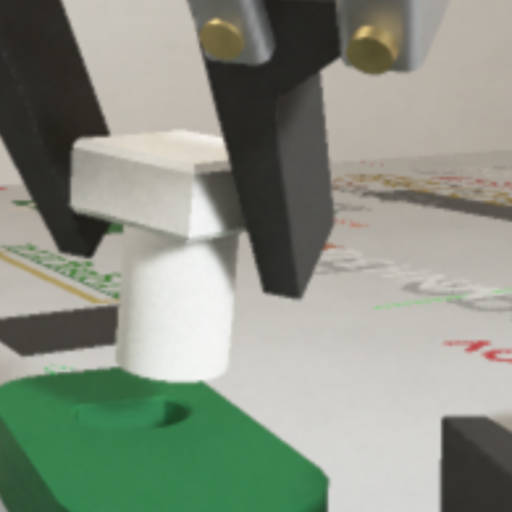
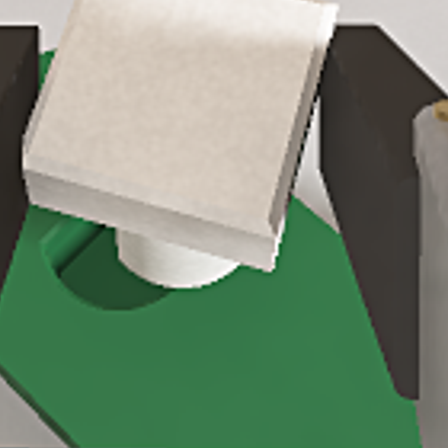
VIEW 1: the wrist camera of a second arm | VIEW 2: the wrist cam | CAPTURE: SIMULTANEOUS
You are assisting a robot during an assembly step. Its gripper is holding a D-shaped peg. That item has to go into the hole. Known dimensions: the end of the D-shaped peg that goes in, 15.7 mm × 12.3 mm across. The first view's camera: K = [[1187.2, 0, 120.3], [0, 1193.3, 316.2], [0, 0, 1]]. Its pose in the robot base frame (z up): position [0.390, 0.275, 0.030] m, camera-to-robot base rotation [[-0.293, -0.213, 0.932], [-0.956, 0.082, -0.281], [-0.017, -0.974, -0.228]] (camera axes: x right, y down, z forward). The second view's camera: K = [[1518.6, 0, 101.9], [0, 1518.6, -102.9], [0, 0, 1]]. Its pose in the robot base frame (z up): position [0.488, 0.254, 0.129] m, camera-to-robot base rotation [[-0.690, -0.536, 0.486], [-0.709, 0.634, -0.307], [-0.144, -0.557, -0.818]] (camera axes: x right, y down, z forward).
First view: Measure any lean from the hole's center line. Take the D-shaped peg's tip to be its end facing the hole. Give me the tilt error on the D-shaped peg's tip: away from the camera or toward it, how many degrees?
Away from the camera, 4°
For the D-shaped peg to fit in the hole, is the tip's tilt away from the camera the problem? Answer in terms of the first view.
Yes
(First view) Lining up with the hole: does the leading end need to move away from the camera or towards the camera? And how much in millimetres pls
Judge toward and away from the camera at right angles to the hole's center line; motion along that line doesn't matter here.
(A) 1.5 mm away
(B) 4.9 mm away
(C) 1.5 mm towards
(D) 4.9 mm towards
B
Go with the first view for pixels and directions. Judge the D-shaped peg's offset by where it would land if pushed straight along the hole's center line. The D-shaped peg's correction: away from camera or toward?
Away from the camera.
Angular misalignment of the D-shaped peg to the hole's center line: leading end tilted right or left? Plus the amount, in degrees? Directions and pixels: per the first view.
5 degrees left
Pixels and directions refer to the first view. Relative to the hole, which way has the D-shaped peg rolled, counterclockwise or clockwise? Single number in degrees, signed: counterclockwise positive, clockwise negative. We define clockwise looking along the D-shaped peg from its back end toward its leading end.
28
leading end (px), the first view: (170, 361)
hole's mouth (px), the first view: (131, 410)
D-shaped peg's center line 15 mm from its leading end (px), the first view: (179, 256)
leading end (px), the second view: (180, 210)
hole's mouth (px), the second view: (121, 228)
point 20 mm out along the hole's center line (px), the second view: (92, 149)
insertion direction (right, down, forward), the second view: [0.14, 0.56, 0.82]
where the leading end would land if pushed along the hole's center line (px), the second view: (189, 242)
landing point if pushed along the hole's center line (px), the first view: (171, 420)
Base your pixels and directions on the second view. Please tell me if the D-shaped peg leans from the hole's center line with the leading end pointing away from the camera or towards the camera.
away
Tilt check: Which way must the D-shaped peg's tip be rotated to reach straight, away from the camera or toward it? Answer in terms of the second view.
The tip must be rotated 3° toward the camera.
